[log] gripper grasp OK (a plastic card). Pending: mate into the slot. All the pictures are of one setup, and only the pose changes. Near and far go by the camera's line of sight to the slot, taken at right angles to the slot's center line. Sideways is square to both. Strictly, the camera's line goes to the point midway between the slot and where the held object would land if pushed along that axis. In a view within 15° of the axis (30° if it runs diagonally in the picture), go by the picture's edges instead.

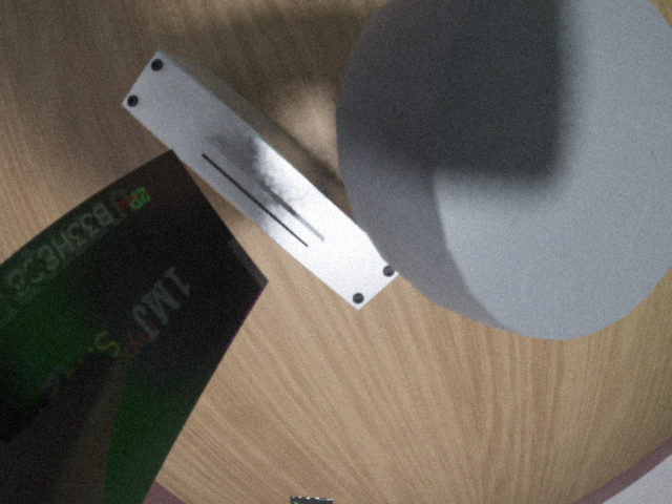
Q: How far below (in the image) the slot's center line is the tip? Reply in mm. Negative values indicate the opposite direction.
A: 0.2
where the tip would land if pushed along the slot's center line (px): (238, 201)
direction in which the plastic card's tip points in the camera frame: [0.24, -0.55, 0.80]

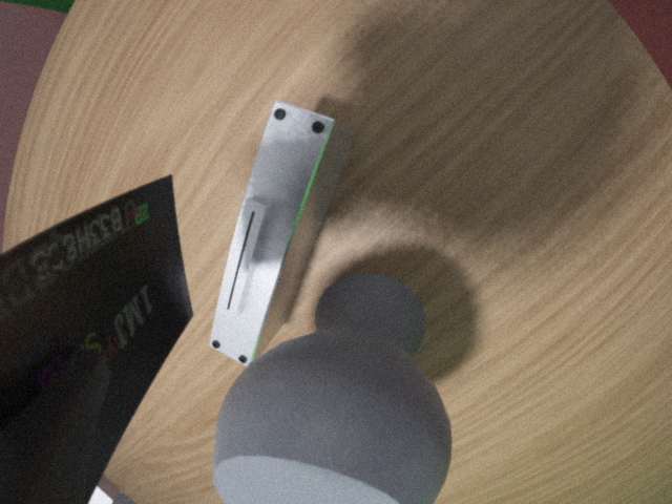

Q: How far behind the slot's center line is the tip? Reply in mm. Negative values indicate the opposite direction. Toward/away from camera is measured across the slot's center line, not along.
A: -9.1
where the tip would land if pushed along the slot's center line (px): (236, 224)
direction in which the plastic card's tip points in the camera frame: [-0.01, -0.38, 0.93]

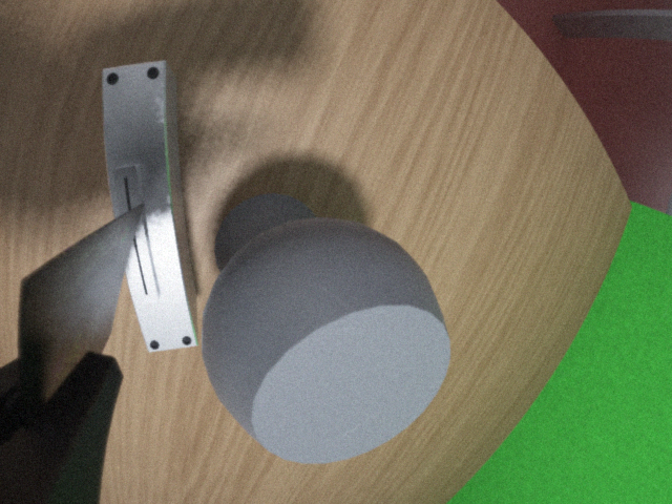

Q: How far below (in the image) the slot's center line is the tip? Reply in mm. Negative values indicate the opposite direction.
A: 4.3
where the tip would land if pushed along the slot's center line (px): (134, 249)
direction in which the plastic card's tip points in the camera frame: [-0.38, -0.24, 0.89]

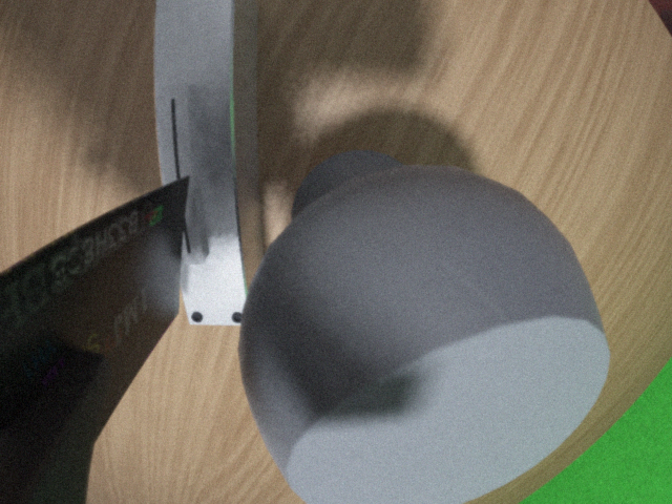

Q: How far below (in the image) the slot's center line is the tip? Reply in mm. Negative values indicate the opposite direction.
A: 24.4
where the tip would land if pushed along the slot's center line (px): (183, 246)
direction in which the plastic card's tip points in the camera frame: [-0.01, -0.38, 0.93]

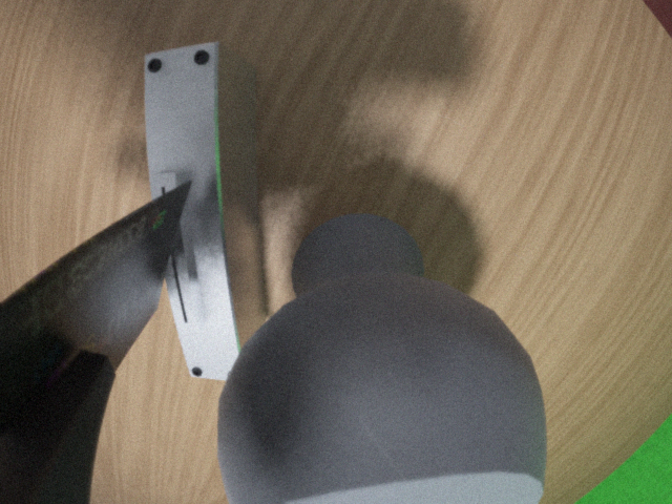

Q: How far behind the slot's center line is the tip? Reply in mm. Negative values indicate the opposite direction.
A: -2.8
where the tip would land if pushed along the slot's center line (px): (171, 249)
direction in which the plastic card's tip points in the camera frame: [-0.07, -0.38, 0.92]

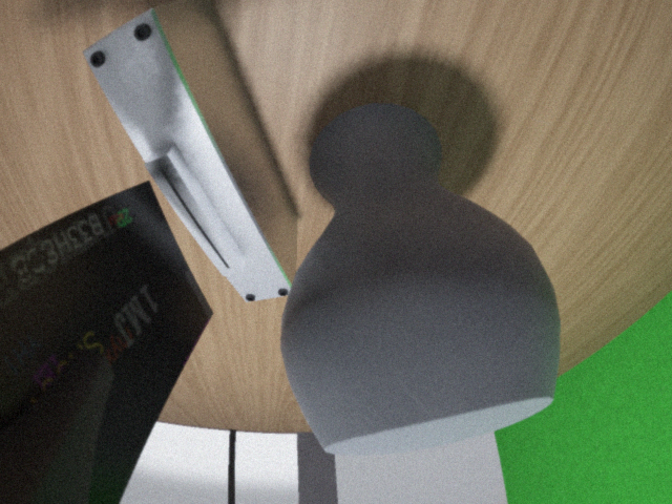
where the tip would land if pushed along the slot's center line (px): (188, 223)
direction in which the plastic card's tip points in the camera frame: [-0.01, -0.38, 0.93]

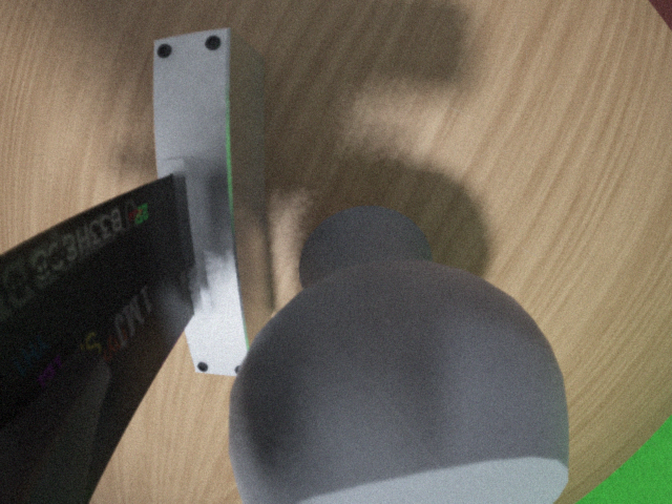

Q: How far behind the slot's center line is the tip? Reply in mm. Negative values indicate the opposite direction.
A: 0.0
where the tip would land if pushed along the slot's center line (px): (180, 250)
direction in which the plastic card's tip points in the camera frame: [-0.01, -0.38, 0.93]

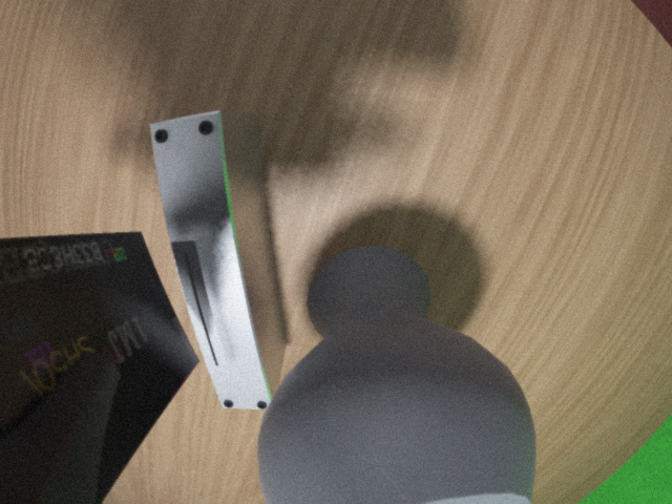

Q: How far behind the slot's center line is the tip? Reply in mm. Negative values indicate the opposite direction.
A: -3.2
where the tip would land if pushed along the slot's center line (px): (176, 287)
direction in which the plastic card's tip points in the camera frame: [-0.10, -0.07, 0.99]
